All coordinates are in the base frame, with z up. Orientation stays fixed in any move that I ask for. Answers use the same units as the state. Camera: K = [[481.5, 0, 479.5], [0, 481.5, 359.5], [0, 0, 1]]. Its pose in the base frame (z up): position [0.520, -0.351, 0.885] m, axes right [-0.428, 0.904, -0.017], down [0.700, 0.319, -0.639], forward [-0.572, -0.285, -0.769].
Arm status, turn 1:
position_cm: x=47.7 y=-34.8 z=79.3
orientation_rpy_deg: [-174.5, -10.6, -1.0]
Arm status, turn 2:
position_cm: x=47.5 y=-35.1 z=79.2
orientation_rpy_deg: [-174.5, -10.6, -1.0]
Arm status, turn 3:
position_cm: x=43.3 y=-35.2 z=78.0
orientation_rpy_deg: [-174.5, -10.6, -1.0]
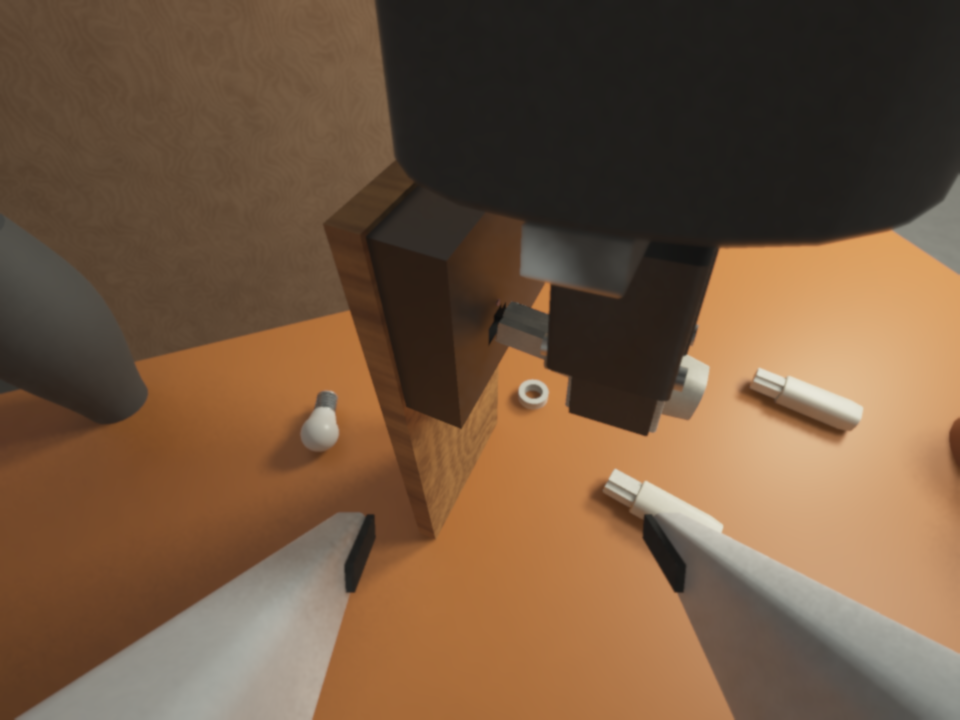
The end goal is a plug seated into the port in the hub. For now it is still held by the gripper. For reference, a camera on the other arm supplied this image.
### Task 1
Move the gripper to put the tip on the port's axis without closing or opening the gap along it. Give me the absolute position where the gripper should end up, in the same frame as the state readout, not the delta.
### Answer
x=43.1 y=-35.2 z=77.6
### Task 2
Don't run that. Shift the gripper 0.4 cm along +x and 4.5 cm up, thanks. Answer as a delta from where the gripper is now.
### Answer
x=0.4 y=0.0 z=4.5
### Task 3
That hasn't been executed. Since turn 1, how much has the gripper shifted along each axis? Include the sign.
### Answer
x=-4.4 y=-0.4 z=-1.3
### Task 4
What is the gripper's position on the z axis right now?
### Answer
78.0 cm
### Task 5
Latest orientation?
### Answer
[-174.5, -10.6, -1.0]
